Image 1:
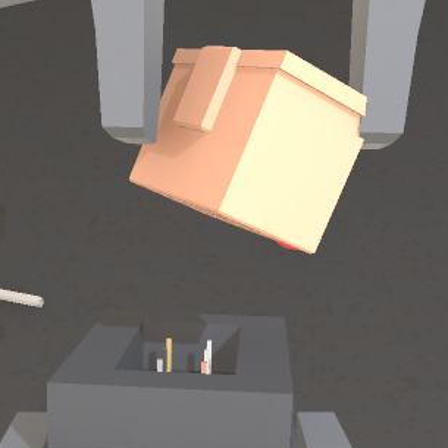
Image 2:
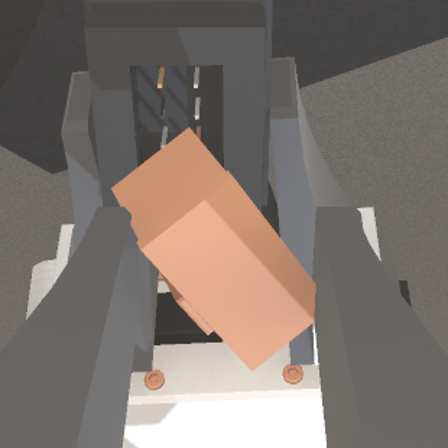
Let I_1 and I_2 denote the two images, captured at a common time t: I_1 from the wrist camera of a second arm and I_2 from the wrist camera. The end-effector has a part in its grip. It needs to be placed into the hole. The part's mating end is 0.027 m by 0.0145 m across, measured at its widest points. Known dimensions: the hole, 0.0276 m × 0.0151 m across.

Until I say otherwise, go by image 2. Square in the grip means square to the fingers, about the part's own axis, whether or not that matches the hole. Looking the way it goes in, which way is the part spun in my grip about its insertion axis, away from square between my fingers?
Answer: Counterclockwise
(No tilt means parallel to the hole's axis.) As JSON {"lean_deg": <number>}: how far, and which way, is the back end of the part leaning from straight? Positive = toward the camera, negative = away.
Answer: {"lean_deg": 10.4}
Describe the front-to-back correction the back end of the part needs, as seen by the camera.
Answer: Leaning away from the camera
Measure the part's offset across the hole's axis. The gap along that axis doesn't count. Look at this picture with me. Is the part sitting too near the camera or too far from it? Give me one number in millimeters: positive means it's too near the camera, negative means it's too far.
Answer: -2.3 mm
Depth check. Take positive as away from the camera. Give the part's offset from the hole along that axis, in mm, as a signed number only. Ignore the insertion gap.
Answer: +2.3
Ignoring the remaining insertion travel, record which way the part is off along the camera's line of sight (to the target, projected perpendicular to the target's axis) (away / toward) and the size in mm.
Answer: Away, 2.3 mm
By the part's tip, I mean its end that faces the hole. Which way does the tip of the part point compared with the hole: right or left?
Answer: Left
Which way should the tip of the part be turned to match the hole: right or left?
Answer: Right
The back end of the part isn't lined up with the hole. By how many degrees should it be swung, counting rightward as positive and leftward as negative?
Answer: -19.9°
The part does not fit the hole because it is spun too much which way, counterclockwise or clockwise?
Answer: counterclockwise
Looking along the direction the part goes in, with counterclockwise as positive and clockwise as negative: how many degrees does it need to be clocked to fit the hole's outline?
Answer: -31.3°
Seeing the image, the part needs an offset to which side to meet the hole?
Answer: The left
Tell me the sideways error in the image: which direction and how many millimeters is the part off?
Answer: Right, 4.0 mm
